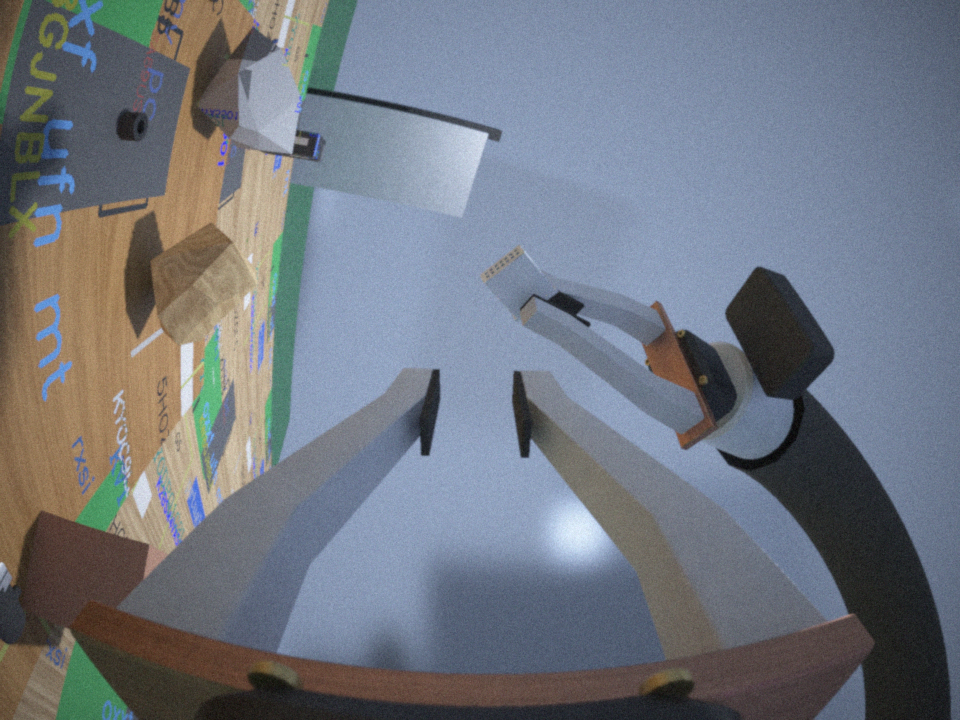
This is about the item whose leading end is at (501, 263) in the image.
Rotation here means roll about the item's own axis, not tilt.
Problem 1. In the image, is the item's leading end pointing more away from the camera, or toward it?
toward

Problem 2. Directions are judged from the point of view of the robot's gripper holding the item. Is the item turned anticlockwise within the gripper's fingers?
no

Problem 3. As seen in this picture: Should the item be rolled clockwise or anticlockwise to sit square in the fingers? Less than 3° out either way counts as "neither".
clockwise

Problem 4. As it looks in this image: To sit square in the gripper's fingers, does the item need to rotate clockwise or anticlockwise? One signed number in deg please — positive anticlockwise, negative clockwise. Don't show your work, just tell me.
-13
